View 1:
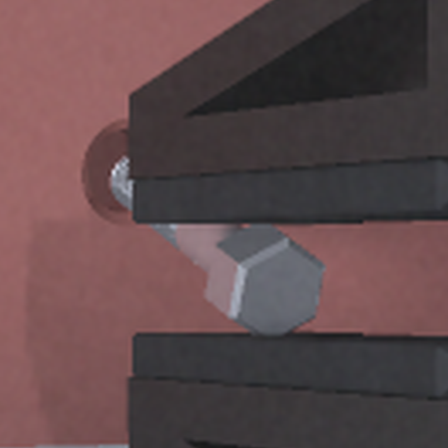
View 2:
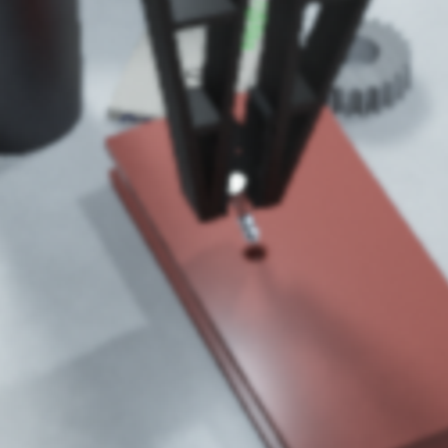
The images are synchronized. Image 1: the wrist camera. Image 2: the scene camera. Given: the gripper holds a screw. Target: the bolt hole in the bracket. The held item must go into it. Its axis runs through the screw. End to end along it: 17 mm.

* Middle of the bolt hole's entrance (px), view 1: (130, 171)
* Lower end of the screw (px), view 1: (135, 178)
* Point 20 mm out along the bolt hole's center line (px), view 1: (322, 220)
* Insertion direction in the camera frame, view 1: [-0.41, -0.15, 0.90]
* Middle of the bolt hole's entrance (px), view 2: (255, 252)
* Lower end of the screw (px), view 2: (252, 237)
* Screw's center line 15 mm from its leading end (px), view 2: (233, 190)
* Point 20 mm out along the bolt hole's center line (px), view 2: (251, 184)
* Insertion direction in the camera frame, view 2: [-0.01, 0.73, 0.69]
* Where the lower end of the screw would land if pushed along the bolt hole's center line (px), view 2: (252, 248)
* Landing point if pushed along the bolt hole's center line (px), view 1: (107, 170)

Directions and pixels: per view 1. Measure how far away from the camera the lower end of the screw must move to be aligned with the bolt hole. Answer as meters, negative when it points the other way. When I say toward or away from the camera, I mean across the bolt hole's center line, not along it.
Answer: 0.0014

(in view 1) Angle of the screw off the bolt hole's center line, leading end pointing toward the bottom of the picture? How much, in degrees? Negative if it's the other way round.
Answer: -12

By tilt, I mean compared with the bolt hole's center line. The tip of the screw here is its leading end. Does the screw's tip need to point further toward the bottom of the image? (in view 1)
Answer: Yes

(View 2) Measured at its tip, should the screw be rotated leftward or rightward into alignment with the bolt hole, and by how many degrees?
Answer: Leftward, 12°

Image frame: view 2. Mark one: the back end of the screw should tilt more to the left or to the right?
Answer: right
